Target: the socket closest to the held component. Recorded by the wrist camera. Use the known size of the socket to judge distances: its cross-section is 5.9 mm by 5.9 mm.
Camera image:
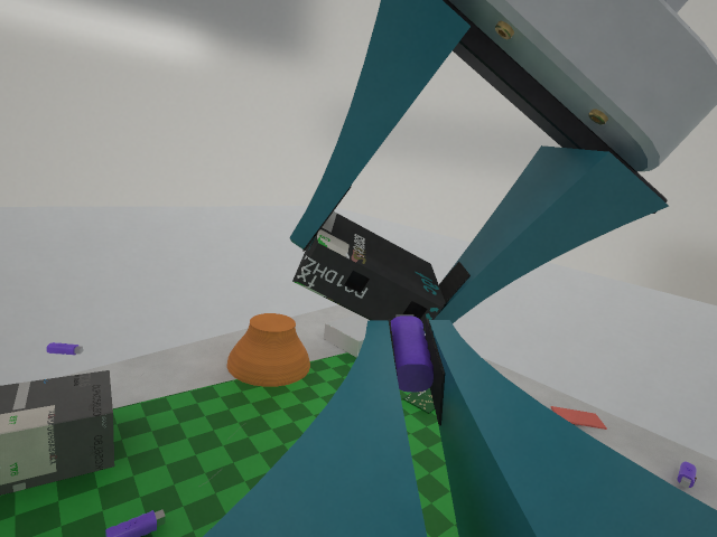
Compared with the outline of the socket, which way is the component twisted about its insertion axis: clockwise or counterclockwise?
It's twisted counterclockwise.

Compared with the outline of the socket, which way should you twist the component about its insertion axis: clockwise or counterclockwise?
Twist it clockwise.

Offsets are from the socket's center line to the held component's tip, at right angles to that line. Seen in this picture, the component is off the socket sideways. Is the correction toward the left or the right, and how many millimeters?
Toward the right, 4 mm

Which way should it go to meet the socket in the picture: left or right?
Right
